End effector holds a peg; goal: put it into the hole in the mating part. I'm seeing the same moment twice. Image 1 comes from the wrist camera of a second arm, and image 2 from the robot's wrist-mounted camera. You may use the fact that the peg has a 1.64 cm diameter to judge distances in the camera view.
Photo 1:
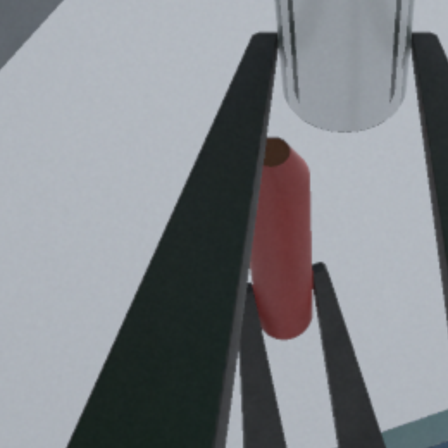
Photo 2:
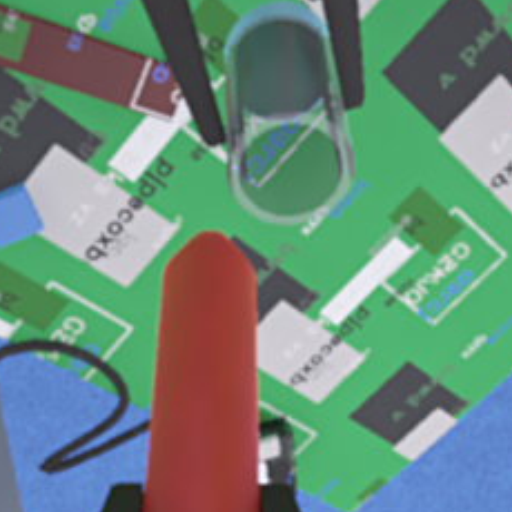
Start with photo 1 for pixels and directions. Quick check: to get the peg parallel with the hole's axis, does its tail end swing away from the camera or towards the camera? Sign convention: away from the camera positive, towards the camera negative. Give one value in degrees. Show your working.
Tip at [271, 151]
50 mm back along its center line: [281, 263]
If it were straight, that would be at [284, 261]
The difference has a component of 1.1 px towards the camera
At about 3.5 px/mm, that's 1.1 / 3.5 = 0.3 mm
Its tail end leans asin(0.3 / 50) = 0° that way
Final answer: 0

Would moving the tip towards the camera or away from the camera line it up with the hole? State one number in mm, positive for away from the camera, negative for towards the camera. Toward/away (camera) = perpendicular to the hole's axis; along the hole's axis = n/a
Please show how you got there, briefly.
Photo 1: tip at [271, 151], hole at [344, 83]
Photo 2: tip at [210, 248], hole at [290, 171]
Let g be the gap along the axis, d the offset away from photo 1's camera, and s the offset to the right in photo 1
s ≈ -15.9 mm
In photo 1 it looks 14.7 mm out along the axis: 0.65 g - 0.76 d - 0.06 s = 14.7
In photo 2 it looks 11.5 mm out along the axis: 0.53 g + 0.85 d - 0.05 s = 11.5
Solving: g = 20.7 mm, d = -0.3 mm
Final answer: 0.3

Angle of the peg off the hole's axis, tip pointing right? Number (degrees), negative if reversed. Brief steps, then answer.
Tip at [271, 151]
50 mm back along its center line: [281, 263]
If it were straight, that would be at [284, 261]
The difference has a component of 3.9 px left
At about 3.8 px/mm, that's 3.9 / 3.8 = 1.0 mm
Its tail end leans asin(1.0 / 50) = 1° that way, so its tip points right
Final answer: 1

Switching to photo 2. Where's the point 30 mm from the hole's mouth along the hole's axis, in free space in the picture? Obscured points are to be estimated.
[300, 266]

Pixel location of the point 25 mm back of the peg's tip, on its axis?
[207, 339]

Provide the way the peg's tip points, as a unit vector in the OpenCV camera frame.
[0.01, -0.75, 0.67]

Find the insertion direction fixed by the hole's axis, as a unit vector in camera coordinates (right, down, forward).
[-0.01, -0.75, 0.66]

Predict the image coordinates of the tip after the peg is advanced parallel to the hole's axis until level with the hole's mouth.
[210, 185]

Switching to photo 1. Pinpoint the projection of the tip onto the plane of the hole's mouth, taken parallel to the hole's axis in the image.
[264, 90]
